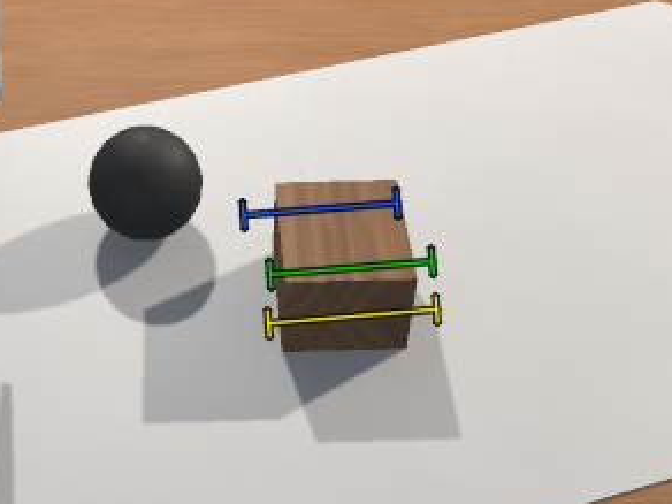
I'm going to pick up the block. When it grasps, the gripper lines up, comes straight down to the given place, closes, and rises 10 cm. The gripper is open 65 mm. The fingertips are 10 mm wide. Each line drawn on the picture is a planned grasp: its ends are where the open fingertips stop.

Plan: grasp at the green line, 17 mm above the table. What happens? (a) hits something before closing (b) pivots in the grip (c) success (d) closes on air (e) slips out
c
